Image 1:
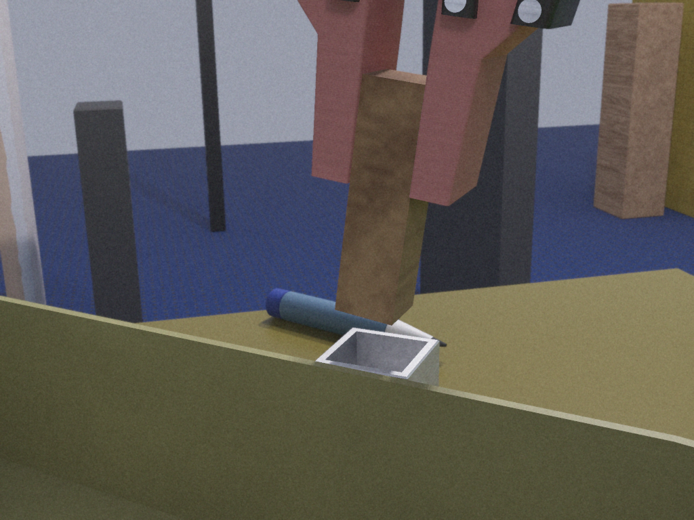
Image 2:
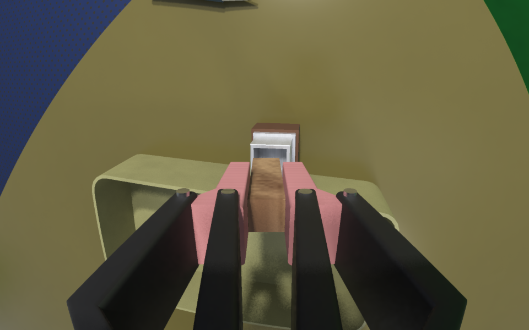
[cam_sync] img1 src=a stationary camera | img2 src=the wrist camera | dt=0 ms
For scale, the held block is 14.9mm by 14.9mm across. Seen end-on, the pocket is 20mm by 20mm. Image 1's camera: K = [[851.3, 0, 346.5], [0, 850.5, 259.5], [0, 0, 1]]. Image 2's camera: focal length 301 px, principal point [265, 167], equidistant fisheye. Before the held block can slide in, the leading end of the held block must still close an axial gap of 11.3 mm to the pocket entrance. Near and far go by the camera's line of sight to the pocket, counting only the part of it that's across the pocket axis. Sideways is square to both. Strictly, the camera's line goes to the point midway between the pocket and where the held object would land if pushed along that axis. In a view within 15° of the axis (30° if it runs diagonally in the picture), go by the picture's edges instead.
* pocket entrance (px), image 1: [377, 350]
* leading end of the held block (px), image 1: [374, 307]
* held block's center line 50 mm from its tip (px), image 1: [401, 105]
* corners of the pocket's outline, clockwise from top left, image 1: [324, 359], [356, 331], [428, 341], [401, 372]
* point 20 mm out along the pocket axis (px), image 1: [377, 274]
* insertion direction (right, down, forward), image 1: [0.02, 0.96, 0.30]
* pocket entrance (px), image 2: [269, 164]
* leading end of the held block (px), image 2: [266, 170]
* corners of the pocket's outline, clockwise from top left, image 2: [253, 147], [286, 149], [286, 180], [254, 178]
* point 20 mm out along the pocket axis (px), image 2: [265, 175]
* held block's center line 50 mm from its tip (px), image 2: [266, 209]
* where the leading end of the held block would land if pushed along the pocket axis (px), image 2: [268, 164]
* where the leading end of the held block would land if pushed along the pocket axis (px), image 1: [374, 350]

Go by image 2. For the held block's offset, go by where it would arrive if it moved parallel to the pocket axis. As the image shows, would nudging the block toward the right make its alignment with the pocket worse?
No

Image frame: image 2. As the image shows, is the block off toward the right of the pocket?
No

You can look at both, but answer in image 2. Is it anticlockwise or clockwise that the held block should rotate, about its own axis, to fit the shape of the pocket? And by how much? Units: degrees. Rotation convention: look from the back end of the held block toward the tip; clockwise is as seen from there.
0°

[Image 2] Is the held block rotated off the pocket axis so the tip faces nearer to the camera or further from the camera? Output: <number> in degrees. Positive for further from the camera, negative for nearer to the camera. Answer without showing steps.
3

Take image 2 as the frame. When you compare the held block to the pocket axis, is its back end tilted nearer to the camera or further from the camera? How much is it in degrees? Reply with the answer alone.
nearer, 3°

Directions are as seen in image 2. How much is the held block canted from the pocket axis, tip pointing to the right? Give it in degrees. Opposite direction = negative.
-7

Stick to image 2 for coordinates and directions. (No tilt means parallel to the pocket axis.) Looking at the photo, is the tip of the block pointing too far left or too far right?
It's pointing too far left.

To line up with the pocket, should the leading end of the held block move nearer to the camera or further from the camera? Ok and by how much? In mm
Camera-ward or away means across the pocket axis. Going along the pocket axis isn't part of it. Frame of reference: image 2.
nearer, 0.3 mm
